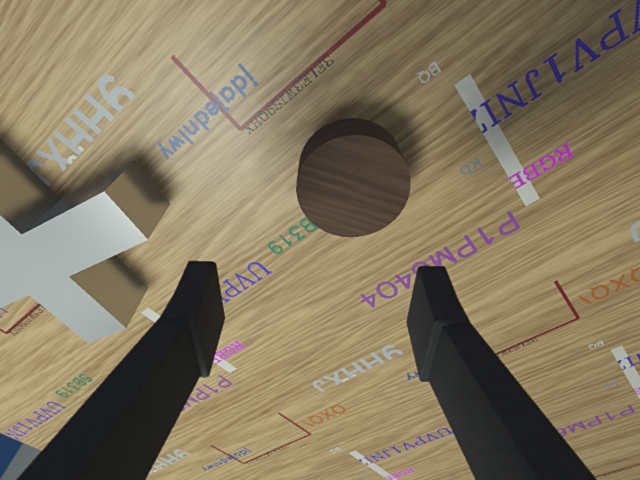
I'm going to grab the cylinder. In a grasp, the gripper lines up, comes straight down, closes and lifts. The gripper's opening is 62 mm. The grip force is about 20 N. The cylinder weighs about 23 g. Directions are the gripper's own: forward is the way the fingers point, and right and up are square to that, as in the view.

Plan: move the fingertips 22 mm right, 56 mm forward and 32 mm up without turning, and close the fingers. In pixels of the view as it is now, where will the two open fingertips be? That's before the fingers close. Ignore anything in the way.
(297, 135) and (453, 138)

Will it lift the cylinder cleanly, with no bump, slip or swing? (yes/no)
no

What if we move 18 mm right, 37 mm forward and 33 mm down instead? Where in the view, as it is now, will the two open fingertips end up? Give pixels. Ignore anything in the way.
(288, 290) and (425, 293)

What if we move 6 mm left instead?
(203, 291) and (393, 295)

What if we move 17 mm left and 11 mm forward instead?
(179, 269) and (356, 272)

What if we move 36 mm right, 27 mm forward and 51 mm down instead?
(326, 337) and (462, 340)
